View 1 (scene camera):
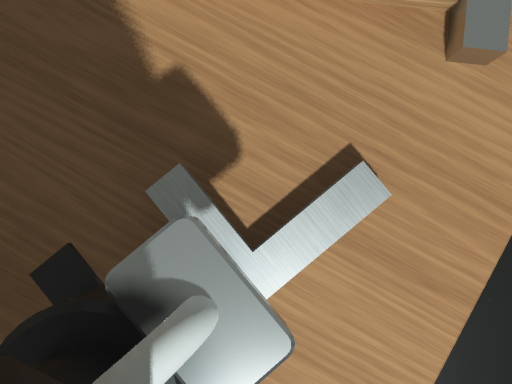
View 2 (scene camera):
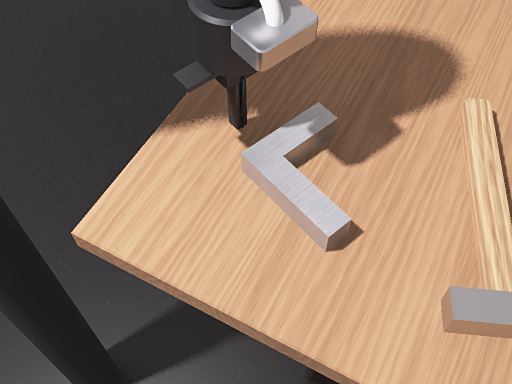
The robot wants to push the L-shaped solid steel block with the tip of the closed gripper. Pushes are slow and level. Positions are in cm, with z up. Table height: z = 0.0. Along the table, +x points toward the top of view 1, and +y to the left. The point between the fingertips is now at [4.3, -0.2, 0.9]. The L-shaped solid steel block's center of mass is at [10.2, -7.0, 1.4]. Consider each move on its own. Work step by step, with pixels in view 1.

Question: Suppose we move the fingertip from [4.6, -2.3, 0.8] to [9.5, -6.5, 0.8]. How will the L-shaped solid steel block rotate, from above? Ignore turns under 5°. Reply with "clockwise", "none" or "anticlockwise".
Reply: Center of mass: [264, 231]
Path: [196, 311] to [257, 241]
Looking along the push, its line passes 0.1 cm right of the center of mass.
That leaves almost no lever to turn it.
Answer: none

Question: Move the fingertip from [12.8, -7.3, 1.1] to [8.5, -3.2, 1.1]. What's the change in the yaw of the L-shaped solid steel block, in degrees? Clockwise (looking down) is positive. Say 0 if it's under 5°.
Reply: Center of mass: [264, 231]
Path: [268, 193] to [210, 254]
Looking along the push, its line passes 1.6 cm right of the center of mass.
Pushing on the right turns it counterclockwise.
Answer: -11

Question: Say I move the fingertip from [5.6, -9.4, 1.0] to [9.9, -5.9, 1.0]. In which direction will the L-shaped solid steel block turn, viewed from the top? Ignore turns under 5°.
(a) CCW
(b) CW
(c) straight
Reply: Center of mass: [264, 231]
Path: [299, 297] to [248, 234]
Looking along the push, its line passes 1.0 cm left of the center of mass.
Pushing on the left turns it clockwise.
Answer: b

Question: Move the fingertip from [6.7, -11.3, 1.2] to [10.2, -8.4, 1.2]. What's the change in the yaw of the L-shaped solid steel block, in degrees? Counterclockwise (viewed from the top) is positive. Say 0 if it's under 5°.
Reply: Center of mass: [264, 231]
Path: [326, 280] to [284, 230]
Looking along the push, its line passes 1.1 cm right of the center of mass.
Pushing on the right turns it counterclockwise.
Answer: 6

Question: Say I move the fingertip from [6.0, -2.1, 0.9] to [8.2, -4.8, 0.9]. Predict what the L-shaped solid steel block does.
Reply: Center of mass: [264, 231]
Path: [193, 291] to [232, 259]
Looking along the push, its line passes 0.1 cm right of the center of mass.
That leaves almost no lever to turn it.
Answer: It slides along with almost no turn.
